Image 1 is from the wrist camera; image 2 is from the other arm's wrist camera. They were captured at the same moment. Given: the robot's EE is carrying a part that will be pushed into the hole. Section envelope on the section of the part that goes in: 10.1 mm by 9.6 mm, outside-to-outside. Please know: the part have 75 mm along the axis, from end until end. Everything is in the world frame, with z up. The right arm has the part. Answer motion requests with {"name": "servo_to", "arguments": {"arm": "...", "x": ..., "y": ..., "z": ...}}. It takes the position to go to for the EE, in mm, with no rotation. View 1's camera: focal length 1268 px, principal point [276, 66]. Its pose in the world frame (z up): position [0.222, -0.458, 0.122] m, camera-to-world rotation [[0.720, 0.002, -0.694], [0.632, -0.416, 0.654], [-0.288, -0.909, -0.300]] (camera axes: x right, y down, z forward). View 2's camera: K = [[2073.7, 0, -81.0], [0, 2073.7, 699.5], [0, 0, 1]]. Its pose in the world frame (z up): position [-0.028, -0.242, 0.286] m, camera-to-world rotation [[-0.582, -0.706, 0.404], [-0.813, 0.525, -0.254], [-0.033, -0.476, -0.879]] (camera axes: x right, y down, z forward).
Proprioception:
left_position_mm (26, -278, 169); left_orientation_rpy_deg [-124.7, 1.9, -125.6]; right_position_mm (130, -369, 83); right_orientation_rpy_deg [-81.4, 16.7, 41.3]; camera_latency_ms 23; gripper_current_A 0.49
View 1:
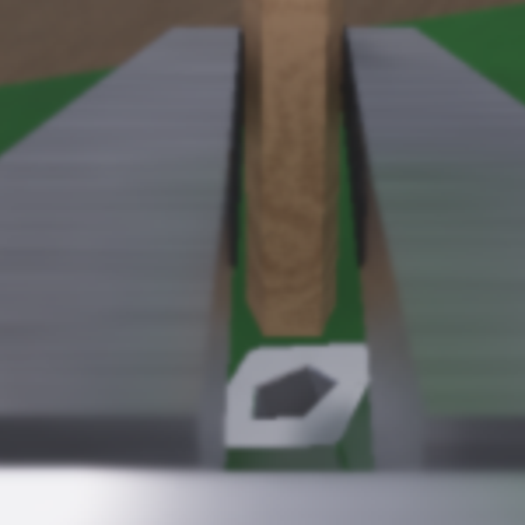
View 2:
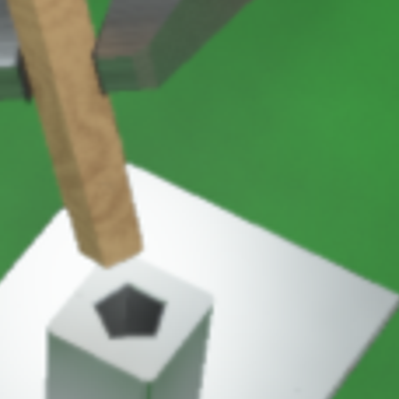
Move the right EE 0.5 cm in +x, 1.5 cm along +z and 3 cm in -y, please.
{"name": "servo_to", "arguments": {"arm": "right", "x": 135, "y": -399, "z": 98}}
